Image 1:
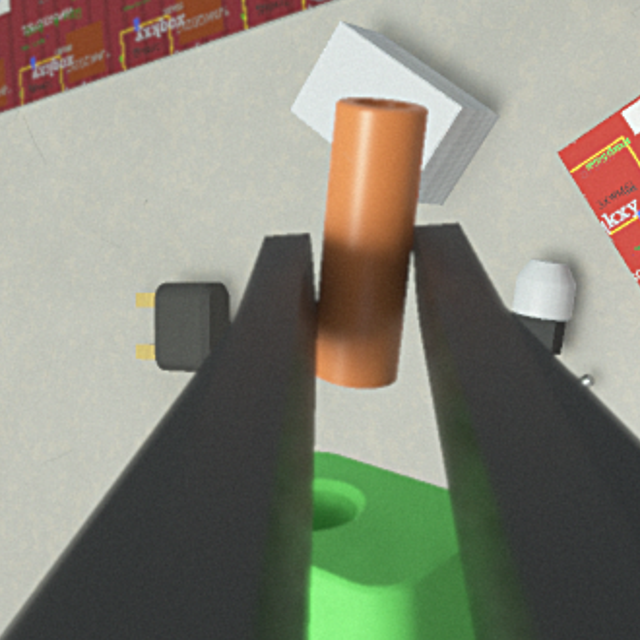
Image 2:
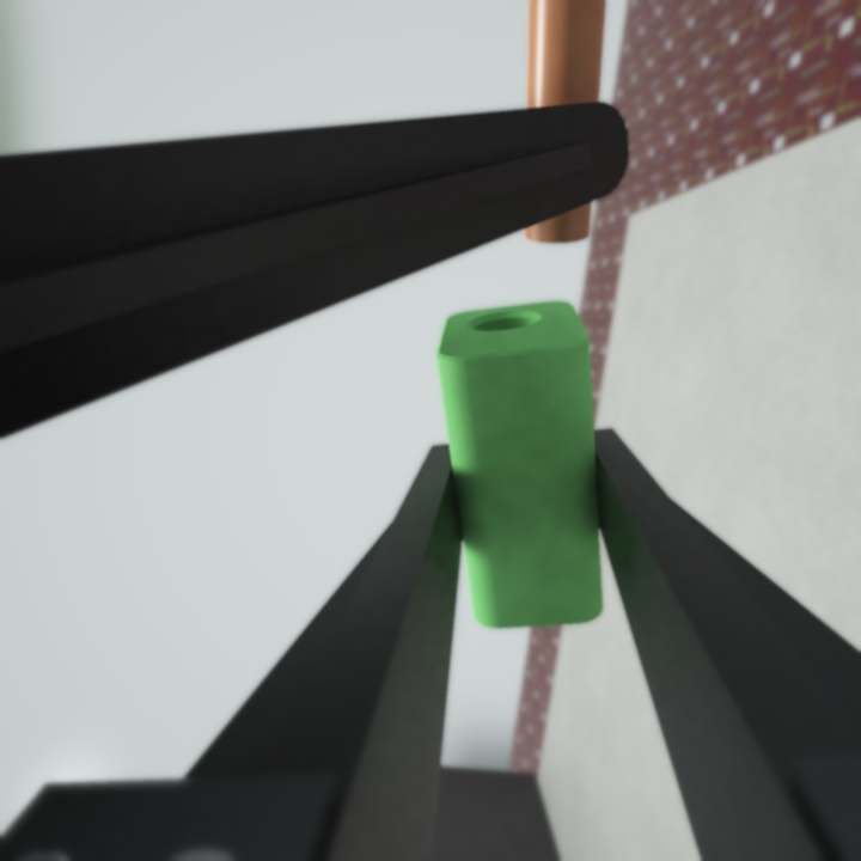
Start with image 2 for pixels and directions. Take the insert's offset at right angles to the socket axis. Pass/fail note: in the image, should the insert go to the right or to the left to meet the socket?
To the left
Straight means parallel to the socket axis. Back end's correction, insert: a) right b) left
b
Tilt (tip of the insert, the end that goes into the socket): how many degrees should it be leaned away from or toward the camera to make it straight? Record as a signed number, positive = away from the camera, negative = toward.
-8°
